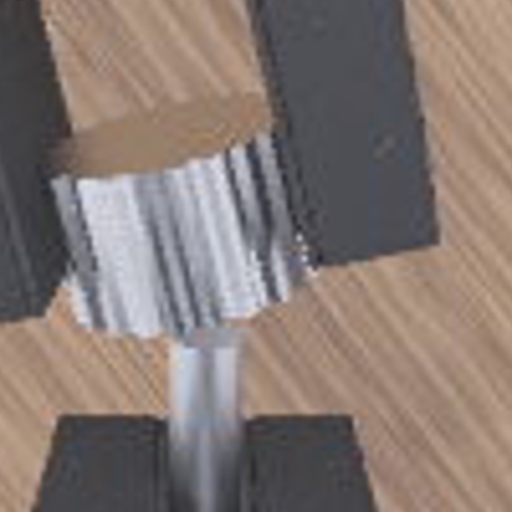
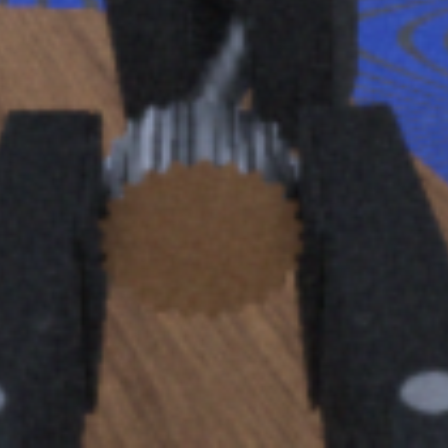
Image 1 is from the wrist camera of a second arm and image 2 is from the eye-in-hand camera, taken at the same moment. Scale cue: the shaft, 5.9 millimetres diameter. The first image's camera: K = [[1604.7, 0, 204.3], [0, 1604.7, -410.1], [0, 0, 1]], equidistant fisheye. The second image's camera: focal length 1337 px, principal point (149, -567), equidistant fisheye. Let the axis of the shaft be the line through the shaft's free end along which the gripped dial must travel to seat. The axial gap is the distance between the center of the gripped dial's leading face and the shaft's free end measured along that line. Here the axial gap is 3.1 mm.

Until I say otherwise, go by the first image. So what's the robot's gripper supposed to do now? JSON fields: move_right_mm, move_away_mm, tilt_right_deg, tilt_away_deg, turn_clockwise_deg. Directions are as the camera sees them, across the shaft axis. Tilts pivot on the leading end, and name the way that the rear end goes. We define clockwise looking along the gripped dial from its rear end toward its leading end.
{"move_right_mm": 0.5, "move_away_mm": -3.8, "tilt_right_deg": 14, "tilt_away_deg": -1, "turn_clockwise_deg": 0}
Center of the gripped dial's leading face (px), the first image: (200, 282)
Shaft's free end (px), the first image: (206, 334)
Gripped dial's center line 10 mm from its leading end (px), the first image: (171, 170)
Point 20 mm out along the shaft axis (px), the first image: (207, 99)
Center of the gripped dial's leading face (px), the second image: (200, 177)
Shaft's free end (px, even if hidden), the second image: (198, 135)
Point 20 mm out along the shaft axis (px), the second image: (151, 231)
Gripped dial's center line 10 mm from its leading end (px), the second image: (201, 226)
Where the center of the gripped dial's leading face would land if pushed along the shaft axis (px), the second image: (207, 163)
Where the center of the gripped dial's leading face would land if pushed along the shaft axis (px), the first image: (199, 316)
